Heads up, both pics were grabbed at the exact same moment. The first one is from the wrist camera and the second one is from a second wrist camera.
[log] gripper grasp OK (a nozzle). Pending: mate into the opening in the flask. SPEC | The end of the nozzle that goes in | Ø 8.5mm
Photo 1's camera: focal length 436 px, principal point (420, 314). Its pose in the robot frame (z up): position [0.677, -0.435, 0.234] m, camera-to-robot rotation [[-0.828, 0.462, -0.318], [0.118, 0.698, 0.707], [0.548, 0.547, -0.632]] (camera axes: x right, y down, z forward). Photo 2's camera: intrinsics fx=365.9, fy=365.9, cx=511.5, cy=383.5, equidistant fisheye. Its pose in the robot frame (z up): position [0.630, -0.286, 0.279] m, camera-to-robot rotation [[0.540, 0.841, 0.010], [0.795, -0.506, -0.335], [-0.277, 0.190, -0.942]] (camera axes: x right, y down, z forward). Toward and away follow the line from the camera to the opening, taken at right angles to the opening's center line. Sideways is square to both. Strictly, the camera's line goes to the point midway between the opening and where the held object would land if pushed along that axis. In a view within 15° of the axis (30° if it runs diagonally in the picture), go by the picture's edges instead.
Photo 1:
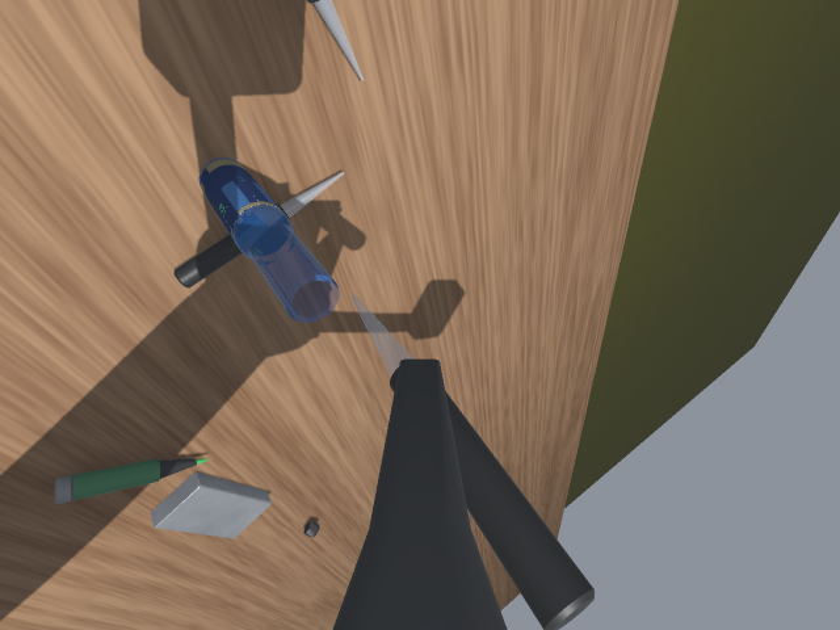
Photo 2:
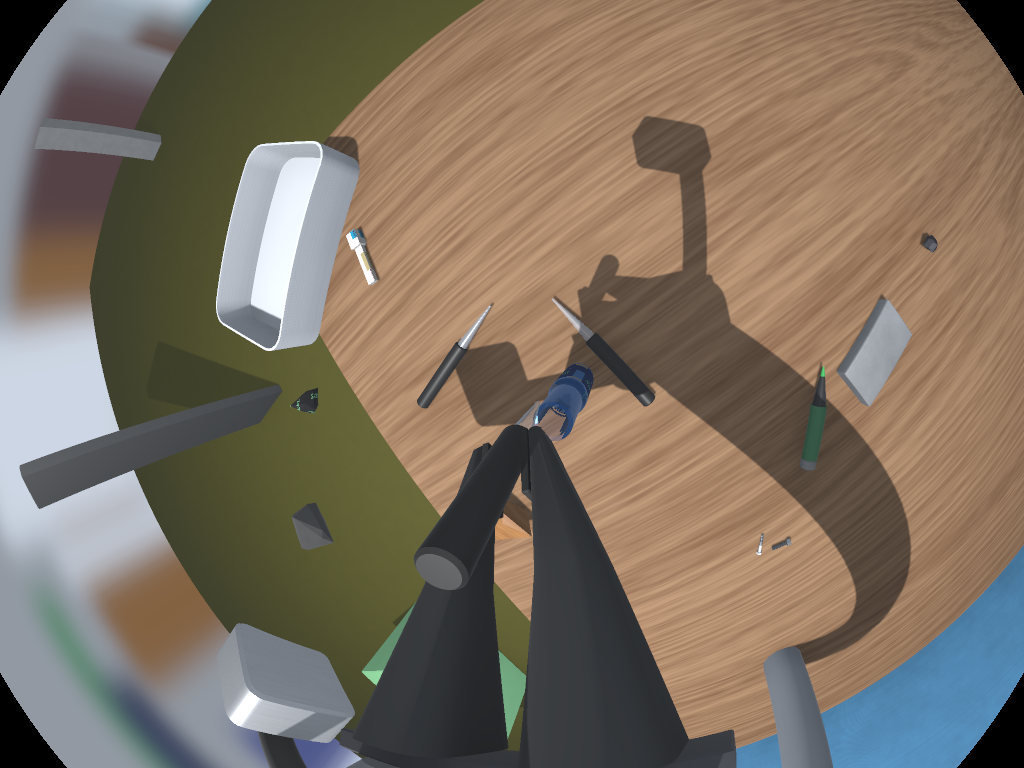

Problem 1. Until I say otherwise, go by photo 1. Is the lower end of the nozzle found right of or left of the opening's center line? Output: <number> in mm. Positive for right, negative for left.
11
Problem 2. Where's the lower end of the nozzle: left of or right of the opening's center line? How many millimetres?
Right, 11 mm
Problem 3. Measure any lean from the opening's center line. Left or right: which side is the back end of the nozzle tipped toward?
Left
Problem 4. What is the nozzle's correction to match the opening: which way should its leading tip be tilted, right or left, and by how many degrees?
Left, 4 degrees
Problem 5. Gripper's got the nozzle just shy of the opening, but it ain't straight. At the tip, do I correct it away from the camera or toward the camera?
Toward
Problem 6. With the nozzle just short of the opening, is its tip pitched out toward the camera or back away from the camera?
Back away from the camera
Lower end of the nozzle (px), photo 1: (353, 296)
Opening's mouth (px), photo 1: (313, 299)
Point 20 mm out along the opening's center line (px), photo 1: (338, 332)
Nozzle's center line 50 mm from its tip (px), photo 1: (422, 396)
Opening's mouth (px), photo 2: (552, 421)
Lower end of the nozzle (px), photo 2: (538, 402)
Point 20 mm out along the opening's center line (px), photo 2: (544, 435)
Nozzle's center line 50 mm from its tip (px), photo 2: (510, 450)
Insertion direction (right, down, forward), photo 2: [0.28, -0.19, 0.94]
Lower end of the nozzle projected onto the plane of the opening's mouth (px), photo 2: (541, 399)
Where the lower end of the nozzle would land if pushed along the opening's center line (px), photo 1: (344, 286)
